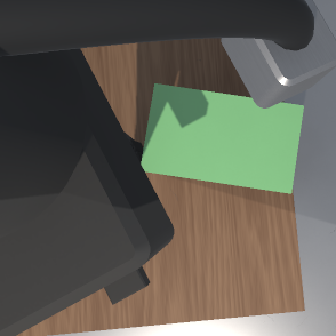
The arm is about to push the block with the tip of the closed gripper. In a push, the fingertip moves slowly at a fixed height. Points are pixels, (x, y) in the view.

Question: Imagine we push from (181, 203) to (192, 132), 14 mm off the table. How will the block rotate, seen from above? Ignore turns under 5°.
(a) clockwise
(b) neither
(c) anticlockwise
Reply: a

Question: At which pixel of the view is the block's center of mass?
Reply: (225, 143)
